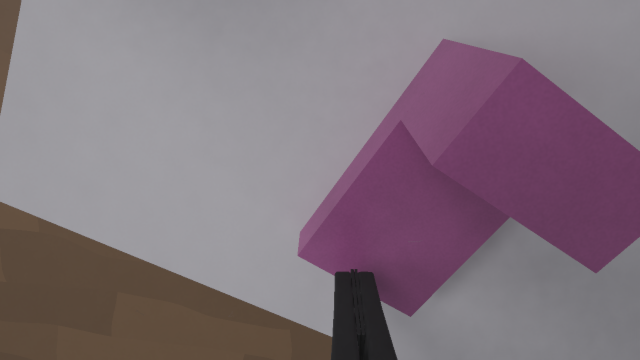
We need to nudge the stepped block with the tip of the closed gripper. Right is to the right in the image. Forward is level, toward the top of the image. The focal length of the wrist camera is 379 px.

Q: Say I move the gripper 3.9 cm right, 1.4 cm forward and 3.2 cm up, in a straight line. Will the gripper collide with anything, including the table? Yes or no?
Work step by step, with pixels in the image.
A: Path of the gripper's tip: [353, 285] to [537, 330]
Height above the table: 2.2 cm to 5.5 cm
Nothing is in the way.
Answer: No

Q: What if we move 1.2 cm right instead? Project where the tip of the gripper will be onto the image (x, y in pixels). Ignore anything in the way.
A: [390, 285]

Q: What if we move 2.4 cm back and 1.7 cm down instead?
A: [348, 304]

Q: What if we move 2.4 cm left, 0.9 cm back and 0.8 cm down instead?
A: [281, 291]

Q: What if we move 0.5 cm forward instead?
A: [353, 273]

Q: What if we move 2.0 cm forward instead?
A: [355, 231]
